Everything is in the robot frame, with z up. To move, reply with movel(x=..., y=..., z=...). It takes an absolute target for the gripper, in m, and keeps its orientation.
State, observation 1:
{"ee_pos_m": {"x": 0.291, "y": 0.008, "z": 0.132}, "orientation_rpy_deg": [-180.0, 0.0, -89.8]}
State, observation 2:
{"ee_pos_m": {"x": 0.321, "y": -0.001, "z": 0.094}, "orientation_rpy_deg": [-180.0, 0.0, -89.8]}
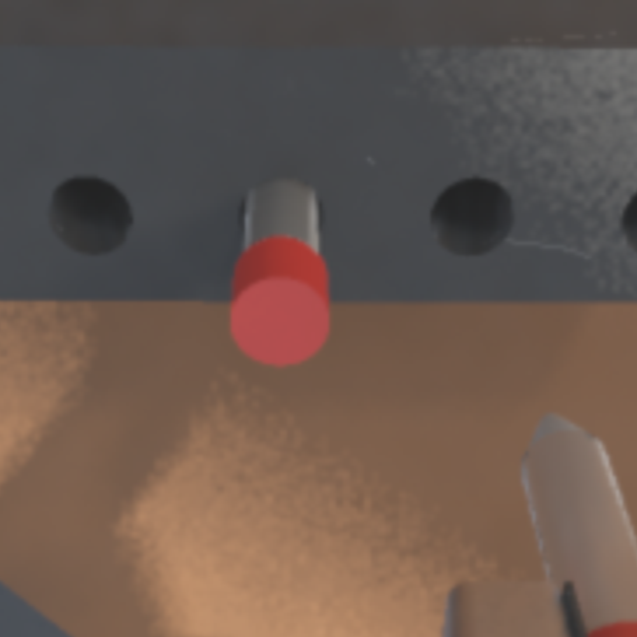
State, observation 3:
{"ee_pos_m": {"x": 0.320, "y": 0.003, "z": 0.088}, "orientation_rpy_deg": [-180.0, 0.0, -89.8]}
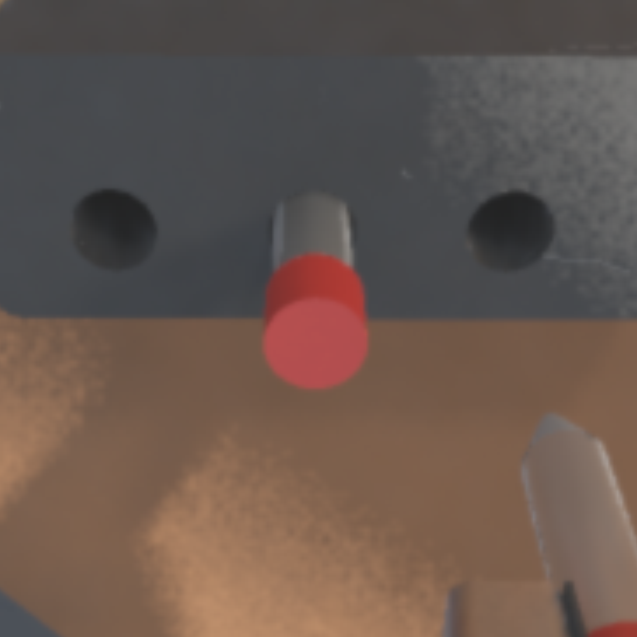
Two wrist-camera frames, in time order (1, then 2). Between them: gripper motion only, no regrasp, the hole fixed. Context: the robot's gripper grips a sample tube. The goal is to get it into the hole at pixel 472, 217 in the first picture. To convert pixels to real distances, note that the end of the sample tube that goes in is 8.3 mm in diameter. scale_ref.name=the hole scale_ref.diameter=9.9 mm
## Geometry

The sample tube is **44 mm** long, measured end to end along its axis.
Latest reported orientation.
[-180.0, 0.0, -89.8]
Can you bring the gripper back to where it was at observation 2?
movel(x=0.321, y=-0.001, z=0.094)
